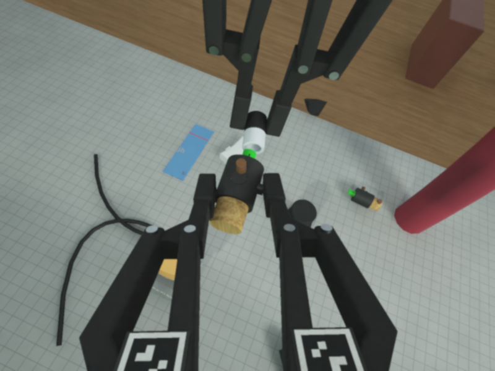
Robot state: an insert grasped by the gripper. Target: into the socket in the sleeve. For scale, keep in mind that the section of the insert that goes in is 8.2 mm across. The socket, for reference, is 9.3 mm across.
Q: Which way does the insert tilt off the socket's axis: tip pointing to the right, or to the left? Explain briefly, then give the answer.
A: Tip at (249, 152)
30 mm back along its center line: (235, 197)
If it were straight, that would be at (244, 198)
The difference has a component of 9.3 px to the left
At about 1.83 px/mm, that's 9.3 / 1.83 = 5.1 mm
Its rear end leans asin(5.1 / 30) = 10° that way, so its tip points to the right
Final answer: Right
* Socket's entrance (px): (253, 148)
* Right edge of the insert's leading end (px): (256, 154)
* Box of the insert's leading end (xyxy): [243, 148, 256, 156]
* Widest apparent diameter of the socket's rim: 16 px
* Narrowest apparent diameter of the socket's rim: 9 px
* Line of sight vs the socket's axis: 56°
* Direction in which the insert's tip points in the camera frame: [0.27, -0.86, 0.44]
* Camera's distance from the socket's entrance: 18.0 cm
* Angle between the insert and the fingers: 37°
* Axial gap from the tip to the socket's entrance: 3.2 mm
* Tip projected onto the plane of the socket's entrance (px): (250, 148)
